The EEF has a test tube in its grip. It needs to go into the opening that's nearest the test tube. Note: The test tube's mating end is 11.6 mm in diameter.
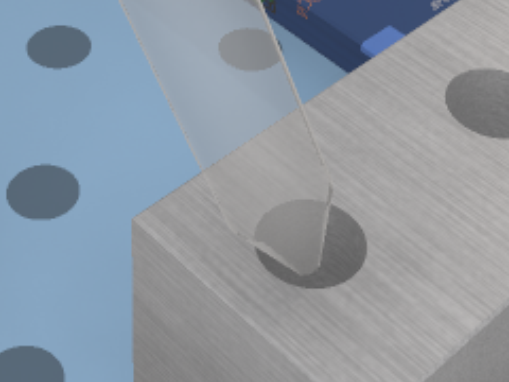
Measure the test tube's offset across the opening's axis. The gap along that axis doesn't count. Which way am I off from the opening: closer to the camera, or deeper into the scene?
Closer to the camera.
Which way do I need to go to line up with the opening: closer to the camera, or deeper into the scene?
Deeper into the scene.
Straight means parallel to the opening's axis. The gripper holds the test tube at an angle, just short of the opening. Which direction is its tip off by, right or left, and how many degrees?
Right, 22 degrees
